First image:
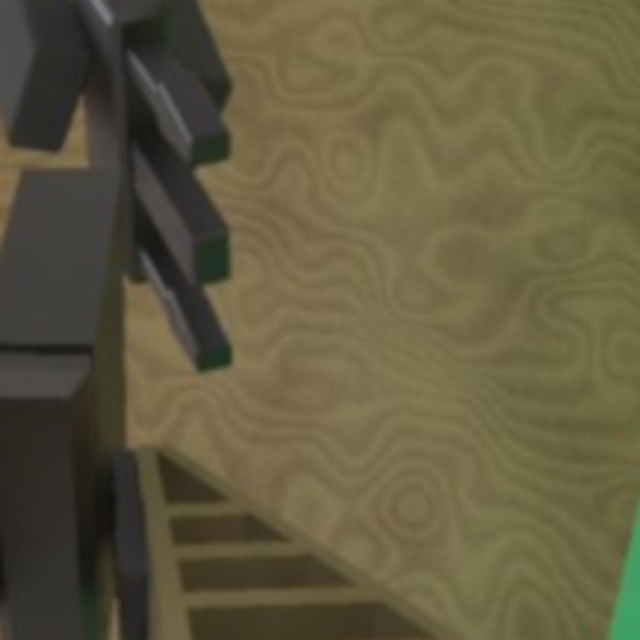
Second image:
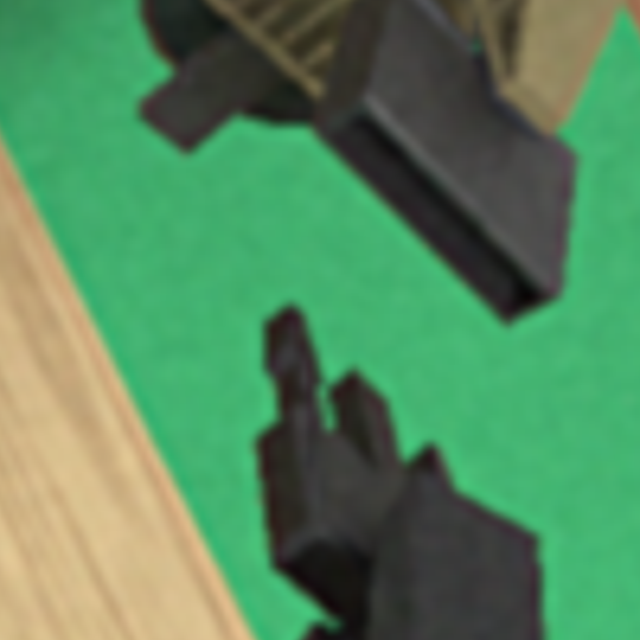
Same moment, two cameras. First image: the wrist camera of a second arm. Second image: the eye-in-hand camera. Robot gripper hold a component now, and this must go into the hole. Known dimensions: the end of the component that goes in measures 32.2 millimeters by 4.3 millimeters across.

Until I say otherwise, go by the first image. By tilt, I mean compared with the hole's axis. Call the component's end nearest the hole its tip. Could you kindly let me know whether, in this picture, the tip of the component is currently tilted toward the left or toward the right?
The tip is tilted toward the right.

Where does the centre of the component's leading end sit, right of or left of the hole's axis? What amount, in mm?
Right, 12.6 mm

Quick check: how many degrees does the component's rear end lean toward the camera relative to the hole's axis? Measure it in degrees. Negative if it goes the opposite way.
-4

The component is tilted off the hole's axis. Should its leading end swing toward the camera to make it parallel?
No

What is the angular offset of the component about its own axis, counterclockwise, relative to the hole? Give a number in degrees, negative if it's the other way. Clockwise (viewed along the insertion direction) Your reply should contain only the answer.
-3

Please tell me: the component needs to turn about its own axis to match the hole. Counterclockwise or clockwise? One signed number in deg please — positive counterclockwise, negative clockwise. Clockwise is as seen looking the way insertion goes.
3

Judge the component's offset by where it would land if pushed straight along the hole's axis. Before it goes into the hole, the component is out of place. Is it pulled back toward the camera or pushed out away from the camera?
Pushed out

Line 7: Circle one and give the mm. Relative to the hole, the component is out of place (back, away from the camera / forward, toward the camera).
Back, away from the camera, 2.3 mm

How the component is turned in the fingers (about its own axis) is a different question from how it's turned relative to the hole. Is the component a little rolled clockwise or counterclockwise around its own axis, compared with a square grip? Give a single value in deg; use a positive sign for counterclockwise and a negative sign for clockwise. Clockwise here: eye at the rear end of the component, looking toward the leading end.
-21

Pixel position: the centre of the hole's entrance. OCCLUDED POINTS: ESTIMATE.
(80, 339)

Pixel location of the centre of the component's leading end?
(212, 260)

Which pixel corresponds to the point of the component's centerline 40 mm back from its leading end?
(120, 110)

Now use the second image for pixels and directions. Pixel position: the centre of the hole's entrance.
(439, 218)

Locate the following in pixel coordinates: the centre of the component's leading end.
(356, 391)

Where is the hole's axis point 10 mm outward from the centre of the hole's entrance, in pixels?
(428, 271)

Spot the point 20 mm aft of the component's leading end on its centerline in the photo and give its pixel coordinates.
(378, 490)

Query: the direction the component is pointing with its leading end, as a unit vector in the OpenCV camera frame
[-0.16, -0.58, 0.80]

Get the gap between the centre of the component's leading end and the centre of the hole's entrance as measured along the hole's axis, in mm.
19.9 mm

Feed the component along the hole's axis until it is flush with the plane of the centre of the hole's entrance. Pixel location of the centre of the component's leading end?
(381, 281)

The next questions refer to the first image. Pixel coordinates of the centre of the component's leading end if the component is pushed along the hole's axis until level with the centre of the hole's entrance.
(206, 371)

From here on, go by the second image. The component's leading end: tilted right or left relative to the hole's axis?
Left

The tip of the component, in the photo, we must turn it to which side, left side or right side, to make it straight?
right

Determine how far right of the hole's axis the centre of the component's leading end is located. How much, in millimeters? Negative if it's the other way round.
-5.2

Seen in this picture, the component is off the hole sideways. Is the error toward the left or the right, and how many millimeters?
Toward the left, 5.2 mm
